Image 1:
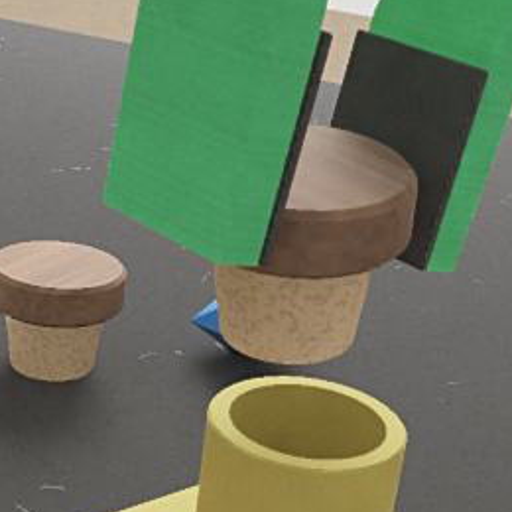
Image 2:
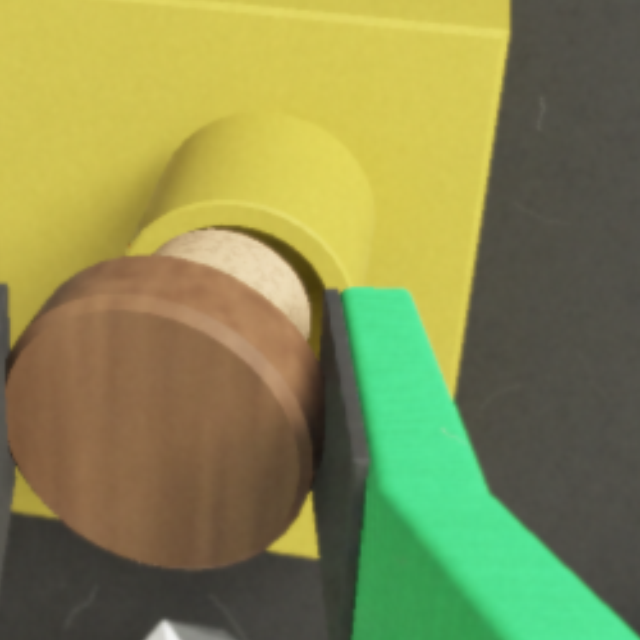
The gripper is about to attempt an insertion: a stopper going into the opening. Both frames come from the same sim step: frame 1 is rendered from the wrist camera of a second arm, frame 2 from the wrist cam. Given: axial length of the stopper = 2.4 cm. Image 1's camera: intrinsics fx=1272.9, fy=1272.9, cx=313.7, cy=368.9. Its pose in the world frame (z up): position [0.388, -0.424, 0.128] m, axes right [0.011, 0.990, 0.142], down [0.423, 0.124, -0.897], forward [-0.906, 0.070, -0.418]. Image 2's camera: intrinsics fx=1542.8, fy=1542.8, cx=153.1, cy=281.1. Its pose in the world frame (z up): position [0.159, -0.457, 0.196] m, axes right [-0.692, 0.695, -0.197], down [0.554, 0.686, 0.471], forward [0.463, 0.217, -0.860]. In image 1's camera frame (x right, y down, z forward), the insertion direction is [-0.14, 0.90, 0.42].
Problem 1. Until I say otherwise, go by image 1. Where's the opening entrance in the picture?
(308, 419)

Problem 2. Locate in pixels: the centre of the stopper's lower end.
(287, 329)

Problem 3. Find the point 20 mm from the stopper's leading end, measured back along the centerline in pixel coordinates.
(298, 193)

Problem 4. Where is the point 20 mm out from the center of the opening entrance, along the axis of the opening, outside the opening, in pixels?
(329, 284)

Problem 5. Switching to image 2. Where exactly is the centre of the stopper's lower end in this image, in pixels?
(222, 309)

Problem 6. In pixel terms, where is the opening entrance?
(233, 313)

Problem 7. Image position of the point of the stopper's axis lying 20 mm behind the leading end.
(161, 418)

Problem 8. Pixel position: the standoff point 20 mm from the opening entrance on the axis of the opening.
(202, 411)

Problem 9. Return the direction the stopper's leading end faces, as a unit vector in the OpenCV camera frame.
[0.32, -0.49, 0.81]

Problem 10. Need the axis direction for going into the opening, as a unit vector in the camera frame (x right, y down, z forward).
[0.20, -0.47, 0.86]

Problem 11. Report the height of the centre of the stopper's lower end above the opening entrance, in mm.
11 mm

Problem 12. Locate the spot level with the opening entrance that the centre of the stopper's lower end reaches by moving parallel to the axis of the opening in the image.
(238, 260)

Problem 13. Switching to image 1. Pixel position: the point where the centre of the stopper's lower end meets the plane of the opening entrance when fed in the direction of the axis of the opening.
(276, 399)

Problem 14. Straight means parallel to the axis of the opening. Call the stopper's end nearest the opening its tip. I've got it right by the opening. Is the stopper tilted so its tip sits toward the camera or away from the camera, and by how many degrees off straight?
Tip away from the camera, 7°

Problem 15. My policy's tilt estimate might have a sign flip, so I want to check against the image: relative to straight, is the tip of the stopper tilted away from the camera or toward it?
The tip is tilted away from the camera.

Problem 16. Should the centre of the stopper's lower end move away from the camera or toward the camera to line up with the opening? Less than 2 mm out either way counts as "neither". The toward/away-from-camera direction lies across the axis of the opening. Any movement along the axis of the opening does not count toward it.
toward

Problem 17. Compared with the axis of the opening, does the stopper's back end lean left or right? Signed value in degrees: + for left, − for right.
+3

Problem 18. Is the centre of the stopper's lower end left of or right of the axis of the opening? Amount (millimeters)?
left, 5 mm

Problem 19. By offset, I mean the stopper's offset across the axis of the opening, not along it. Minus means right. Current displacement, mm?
5 mm

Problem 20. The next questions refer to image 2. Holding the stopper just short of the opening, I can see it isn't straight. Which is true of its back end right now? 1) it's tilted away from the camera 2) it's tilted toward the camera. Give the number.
1

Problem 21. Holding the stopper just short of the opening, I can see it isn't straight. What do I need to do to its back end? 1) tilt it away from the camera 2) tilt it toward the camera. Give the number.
2
